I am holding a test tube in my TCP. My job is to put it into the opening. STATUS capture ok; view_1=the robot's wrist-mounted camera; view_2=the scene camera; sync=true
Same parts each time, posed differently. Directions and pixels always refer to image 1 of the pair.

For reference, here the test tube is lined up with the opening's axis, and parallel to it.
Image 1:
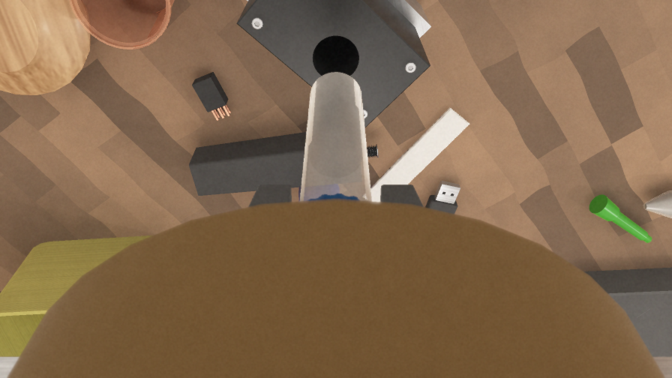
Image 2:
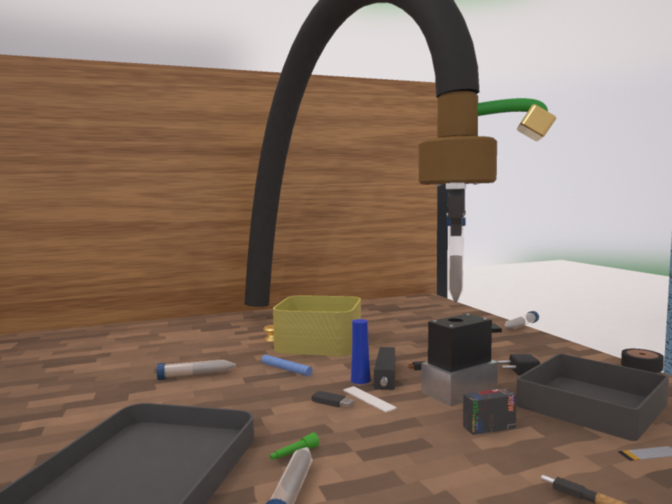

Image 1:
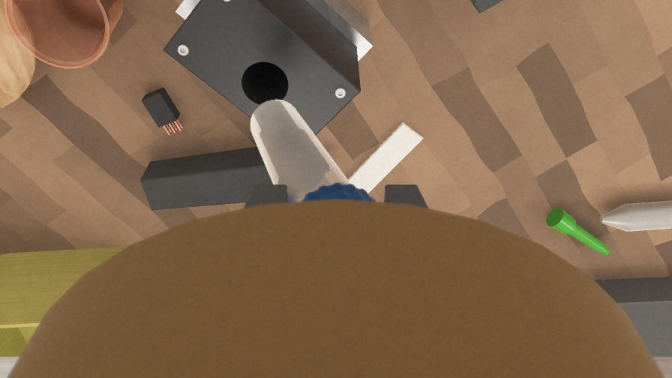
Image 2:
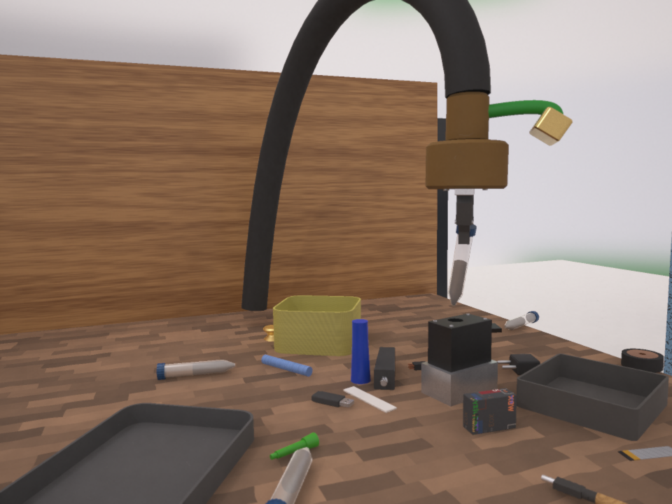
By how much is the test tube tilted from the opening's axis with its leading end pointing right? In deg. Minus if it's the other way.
-12

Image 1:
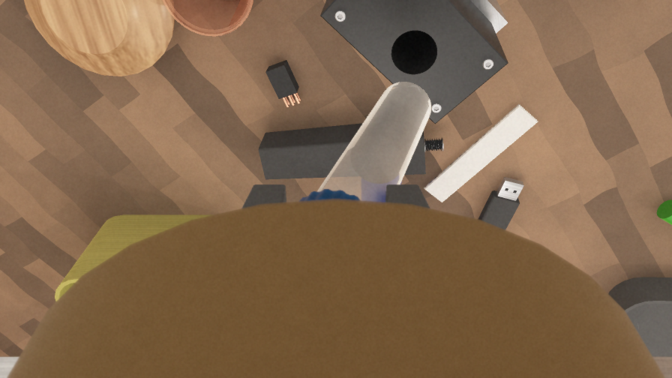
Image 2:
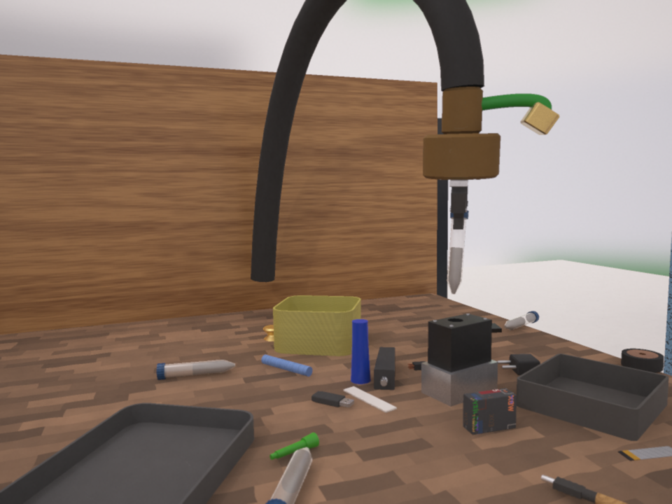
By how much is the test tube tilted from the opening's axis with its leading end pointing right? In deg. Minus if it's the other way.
11
